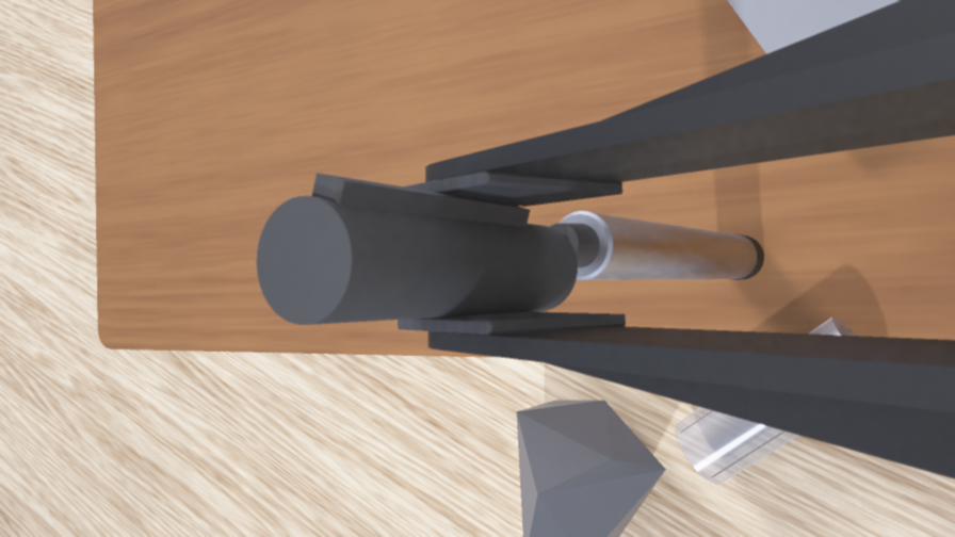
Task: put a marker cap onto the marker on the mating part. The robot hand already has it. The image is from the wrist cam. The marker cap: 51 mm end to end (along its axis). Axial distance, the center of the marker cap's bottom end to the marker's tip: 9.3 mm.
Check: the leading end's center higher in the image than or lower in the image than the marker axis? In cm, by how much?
lower, 0.4 cm
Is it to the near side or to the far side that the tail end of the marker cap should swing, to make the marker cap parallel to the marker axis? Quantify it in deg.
0 degrees
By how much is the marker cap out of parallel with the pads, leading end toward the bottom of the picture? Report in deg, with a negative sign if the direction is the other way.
1
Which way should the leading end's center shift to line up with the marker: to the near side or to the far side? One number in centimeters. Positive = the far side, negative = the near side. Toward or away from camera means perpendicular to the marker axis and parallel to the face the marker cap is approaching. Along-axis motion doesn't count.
0.4
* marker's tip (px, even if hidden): (544, 243)
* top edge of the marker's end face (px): (545, 235)
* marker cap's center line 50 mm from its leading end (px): (307, 260)
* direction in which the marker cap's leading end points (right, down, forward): [0.53, 0.02, 0.85]
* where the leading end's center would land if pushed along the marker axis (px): (567, 268)
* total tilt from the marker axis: 0 degrees
